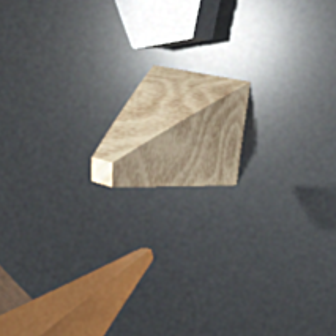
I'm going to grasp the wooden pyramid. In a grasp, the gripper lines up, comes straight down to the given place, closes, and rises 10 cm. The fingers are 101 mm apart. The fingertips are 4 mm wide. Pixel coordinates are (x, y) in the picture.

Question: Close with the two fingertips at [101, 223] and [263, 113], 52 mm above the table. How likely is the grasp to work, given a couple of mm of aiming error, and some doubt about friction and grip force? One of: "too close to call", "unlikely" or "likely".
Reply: unlikely
